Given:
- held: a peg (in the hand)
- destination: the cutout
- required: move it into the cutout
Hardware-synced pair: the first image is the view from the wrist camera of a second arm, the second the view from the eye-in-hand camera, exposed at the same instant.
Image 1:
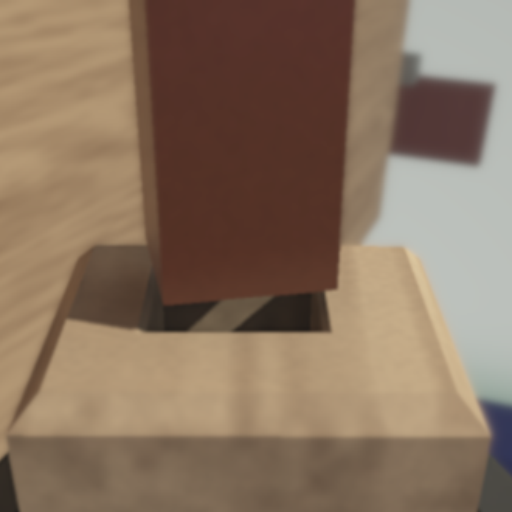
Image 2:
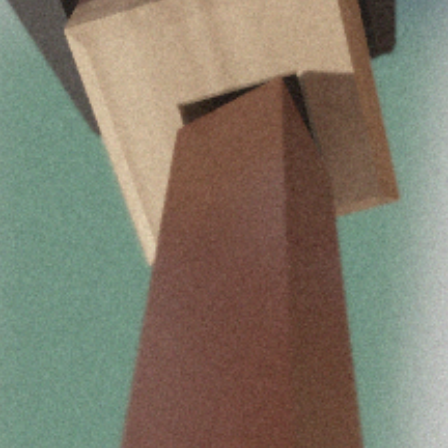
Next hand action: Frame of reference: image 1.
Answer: Twist the peg 11.6 deg clockwise, as seen from its rear end. Then slide it straight in.
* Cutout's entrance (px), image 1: (235, 290)
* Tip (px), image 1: (235, 262)
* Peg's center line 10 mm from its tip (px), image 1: (234, 110)
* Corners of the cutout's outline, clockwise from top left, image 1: (160, 257), (313, 257), (323, 329), (144, 328)
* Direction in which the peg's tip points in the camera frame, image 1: [0.00, 0.82, 0.58]
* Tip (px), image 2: (255, 154)
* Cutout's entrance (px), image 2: (255, 147)
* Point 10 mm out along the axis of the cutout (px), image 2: (254, 185)
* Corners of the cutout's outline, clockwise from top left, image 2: (182, 107), (297, 74), (325, 186), (217, 215)
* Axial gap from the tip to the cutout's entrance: 2.1 mm
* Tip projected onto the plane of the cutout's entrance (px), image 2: (255, 146)
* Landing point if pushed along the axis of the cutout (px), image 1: (235, 291)
